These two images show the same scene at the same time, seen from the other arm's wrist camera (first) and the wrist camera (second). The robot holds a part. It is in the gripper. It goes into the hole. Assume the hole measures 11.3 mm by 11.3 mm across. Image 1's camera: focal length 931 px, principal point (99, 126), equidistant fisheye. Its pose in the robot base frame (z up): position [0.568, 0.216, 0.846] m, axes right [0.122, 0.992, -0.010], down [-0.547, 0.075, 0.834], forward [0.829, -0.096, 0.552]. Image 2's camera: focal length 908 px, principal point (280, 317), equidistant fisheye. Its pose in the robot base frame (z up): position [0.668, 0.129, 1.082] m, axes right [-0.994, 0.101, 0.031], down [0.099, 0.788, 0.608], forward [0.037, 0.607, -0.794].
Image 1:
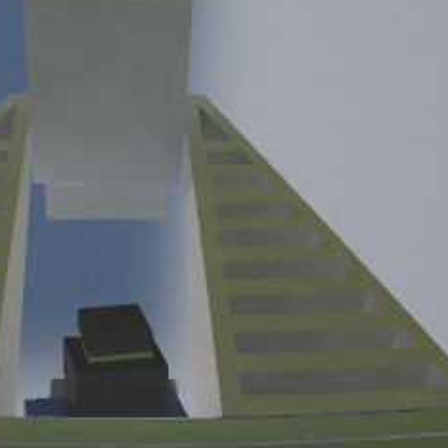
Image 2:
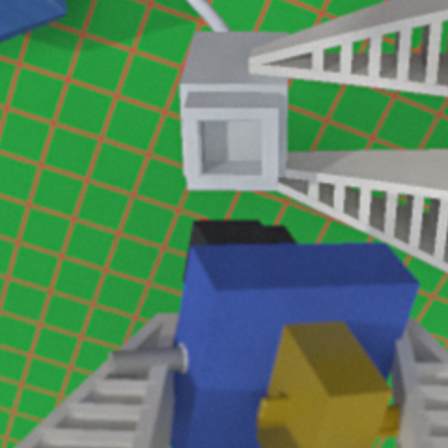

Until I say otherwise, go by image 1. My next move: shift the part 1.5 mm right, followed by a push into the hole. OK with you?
Not yet. That move goes the wrong way. Tilt the part's back end 22° away from the camera, pivoting on its tip. Turn it 12° counterclockwise, as seen from its back end. Shift the part 1.5 mm left. Then slide it straight in.
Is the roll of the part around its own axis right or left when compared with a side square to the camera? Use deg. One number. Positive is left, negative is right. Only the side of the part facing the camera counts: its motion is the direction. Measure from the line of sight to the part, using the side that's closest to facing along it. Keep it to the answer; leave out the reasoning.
-12
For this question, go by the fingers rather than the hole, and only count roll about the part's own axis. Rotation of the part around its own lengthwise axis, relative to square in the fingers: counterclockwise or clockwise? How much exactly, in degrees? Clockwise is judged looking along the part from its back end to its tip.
12° clockwise
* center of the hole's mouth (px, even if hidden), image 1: (106, 181)
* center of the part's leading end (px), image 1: (114, 318)
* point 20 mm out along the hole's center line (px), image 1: (106, 275)
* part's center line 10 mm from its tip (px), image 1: (114, 368)
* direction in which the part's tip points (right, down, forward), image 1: [0.00, -0.97, -0.25]
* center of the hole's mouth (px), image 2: (231, 149)
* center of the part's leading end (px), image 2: (219, 248)
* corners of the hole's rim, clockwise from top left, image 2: (200, 122), (262, 122), (262, 176), (202, 176)
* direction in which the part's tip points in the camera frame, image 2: [-0.36, -0.58, 0.73]
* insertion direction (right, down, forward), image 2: [0.02, -0.61, 0.79]
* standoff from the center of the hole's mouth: 30.8 mm
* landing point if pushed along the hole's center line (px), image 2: (231, 157)
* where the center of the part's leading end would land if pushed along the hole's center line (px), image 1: (117, 180)
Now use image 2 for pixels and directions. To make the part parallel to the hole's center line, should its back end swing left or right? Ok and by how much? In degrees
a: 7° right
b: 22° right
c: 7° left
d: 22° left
d
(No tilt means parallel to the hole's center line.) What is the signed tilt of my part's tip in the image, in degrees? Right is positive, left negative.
-22°
